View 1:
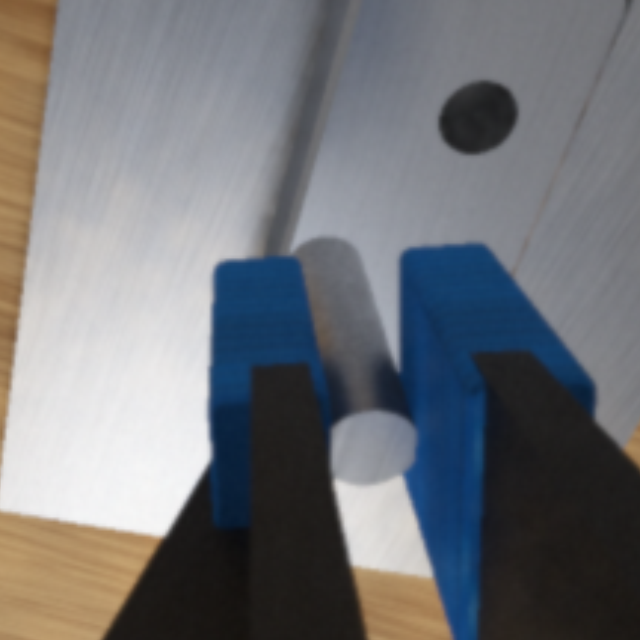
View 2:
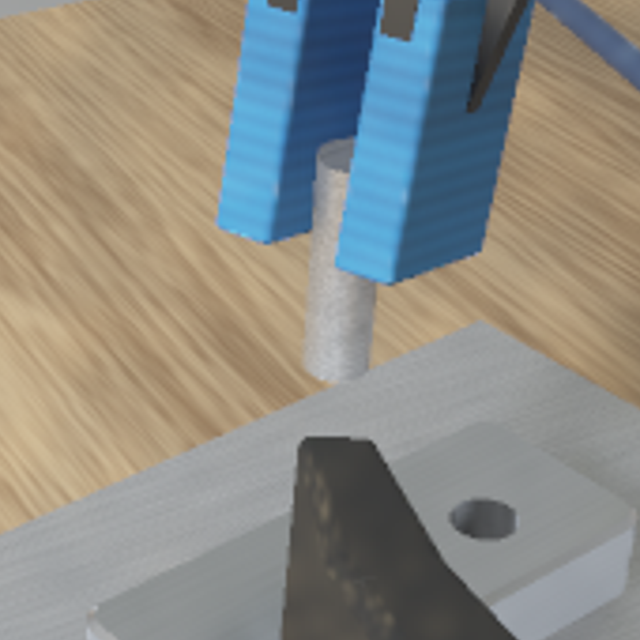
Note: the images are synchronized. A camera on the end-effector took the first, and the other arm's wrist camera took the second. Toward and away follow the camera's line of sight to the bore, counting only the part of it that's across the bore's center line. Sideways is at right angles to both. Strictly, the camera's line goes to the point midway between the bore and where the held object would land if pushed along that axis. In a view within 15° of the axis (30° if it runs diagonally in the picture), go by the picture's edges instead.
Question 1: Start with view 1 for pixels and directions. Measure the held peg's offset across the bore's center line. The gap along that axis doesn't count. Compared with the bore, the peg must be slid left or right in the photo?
Right
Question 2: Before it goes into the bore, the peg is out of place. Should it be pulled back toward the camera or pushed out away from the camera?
Pulled back
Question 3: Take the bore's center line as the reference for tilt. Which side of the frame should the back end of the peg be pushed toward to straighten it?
Left
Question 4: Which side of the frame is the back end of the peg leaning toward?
Right
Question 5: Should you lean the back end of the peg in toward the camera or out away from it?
toward
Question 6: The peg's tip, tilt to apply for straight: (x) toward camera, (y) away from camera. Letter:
y
